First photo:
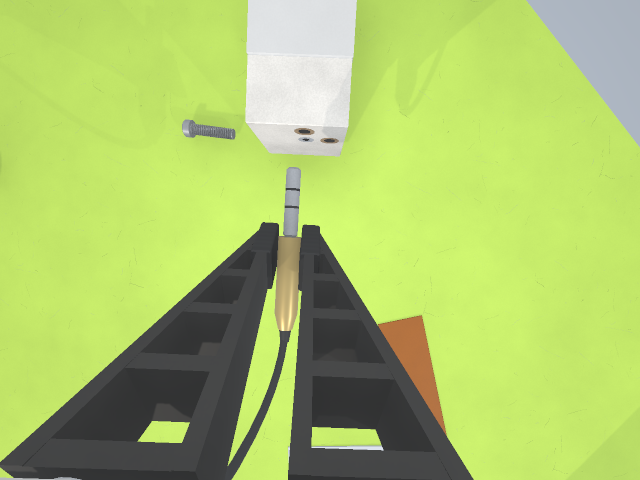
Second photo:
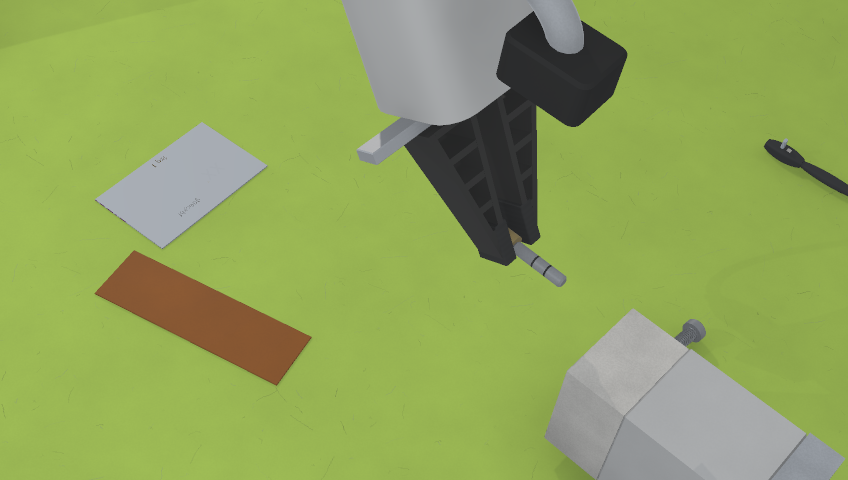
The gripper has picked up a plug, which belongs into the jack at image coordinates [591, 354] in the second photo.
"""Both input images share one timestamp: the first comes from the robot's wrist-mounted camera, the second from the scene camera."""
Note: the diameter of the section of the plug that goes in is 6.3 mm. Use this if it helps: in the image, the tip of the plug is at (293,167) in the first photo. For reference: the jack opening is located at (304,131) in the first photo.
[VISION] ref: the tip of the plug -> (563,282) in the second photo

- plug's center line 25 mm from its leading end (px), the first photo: (290,225)
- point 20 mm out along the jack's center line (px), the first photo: (302,168)
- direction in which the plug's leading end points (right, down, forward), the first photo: [0.06, -1.00, -0.06]
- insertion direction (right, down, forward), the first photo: [0.05, -1.00, -0.06]
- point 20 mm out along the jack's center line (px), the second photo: (559,329)
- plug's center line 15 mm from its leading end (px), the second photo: (538,264)
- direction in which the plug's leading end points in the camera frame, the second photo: [0.73, 0.57, -0.38]
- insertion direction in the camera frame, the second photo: [0.73, 0.57, -0.38]
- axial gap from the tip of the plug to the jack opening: 0.026 m
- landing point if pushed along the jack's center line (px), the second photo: (607,315)
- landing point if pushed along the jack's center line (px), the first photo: (296,107)
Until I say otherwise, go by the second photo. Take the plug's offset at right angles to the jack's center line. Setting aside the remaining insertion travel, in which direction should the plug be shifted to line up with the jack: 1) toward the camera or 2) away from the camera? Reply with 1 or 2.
2
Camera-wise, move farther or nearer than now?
Farther
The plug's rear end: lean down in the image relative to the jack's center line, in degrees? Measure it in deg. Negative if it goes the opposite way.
0
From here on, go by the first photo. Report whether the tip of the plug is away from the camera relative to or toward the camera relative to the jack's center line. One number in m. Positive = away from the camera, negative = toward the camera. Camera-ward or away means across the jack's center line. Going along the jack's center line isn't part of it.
-0.030
